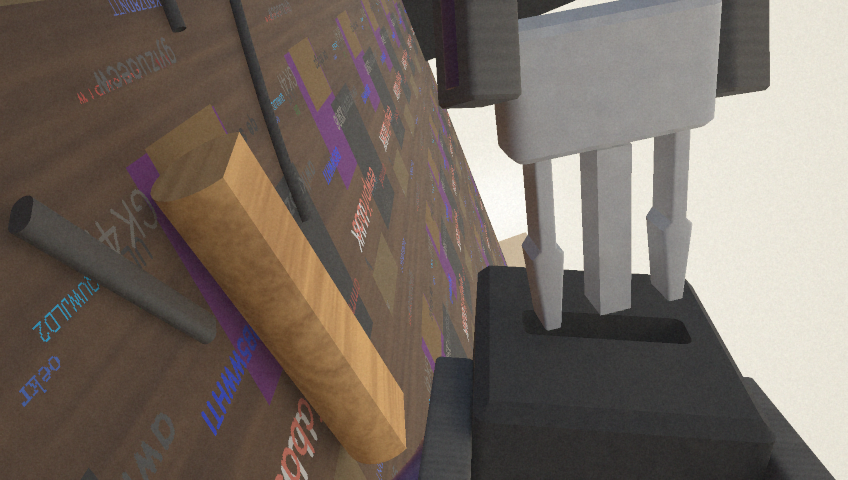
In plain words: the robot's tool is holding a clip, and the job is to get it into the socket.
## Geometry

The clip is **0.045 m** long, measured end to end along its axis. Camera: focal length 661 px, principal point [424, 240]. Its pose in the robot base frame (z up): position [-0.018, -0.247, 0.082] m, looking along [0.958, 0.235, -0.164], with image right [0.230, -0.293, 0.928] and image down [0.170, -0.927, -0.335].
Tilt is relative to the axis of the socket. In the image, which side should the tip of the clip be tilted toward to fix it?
Left

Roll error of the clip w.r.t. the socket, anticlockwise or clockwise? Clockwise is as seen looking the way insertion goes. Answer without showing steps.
Anticlockwise

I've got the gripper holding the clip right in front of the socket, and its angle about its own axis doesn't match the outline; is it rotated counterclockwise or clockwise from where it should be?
It's rotated 16° counterclockwise from where it should be.

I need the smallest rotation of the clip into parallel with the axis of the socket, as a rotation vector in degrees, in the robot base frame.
[7, 7, -3]

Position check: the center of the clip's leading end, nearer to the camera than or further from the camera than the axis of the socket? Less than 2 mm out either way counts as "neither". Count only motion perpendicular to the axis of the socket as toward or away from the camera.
neither

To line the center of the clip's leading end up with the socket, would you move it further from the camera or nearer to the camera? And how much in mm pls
Further, 0.5 mm

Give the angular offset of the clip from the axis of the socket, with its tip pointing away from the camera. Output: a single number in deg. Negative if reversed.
6

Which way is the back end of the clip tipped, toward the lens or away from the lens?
Toward the lens

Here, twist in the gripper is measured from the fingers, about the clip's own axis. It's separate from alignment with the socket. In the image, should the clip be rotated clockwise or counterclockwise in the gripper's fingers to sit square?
counterclockwise

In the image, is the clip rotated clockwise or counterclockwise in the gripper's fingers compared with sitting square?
clockwise

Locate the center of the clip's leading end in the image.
[607, 303]

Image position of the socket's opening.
[604, 326]

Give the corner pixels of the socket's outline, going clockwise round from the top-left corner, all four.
[521, 309], [681, 318], [694, 344], [523, 333]

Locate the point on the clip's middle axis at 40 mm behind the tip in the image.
[603, 51]

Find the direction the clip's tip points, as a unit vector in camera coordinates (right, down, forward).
[0.14, 0.87, 0.47]

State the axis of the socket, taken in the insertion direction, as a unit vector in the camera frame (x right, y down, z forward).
[-0.02, 0.90, 0.43]

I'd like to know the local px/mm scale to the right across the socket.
6.4

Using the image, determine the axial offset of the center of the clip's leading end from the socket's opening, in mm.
4.5 mm

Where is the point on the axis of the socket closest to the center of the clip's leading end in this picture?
[608, 302]

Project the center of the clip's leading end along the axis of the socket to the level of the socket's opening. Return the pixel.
[603, 327]
